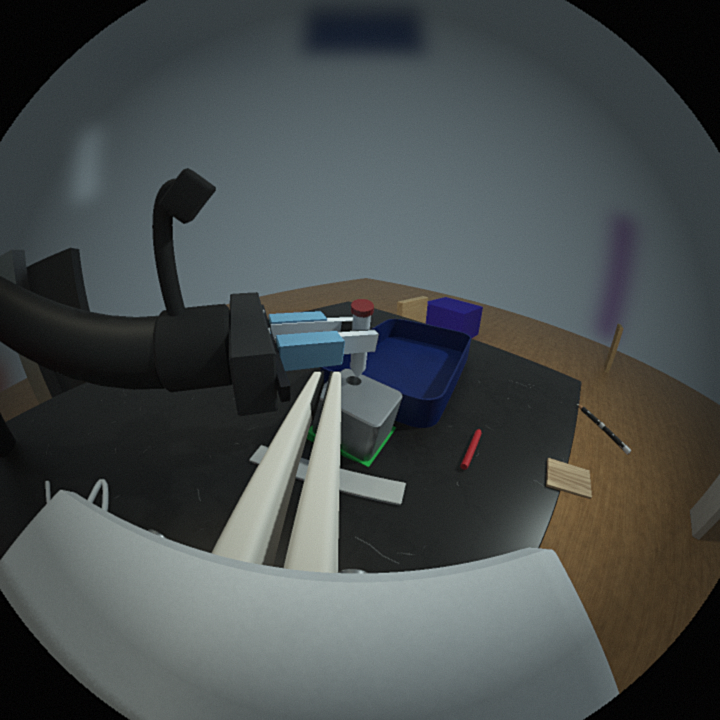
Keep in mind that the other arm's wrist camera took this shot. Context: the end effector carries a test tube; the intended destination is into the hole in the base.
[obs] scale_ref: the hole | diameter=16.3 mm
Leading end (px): (357, 375)
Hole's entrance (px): (353, 380)
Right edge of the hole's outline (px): (361, 382)
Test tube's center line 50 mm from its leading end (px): (360, 338)
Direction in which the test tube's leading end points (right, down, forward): [-0.05, 0.68, 0.73]
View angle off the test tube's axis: 41°
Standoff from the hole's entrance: 4.8 mm
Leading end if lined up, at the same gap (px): (354, 376)
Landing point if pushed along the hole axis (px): (356, 379)
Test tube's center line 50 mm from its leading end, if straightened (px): (365, 331)

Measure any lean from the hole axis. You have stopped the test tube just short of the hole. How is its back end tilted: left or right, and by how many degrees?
Left, 4°

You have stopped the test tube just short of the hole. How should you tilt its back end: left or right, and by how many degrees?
Right, 4°

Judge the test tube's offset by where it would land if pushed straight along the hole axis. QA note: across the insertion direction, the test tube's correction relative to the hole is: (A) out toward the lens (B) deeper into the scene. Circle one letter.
A

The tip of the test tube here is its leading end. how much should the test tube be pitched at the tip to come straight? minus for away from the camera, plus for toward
+15°

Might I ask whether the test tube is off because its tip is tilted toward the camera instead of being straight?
No
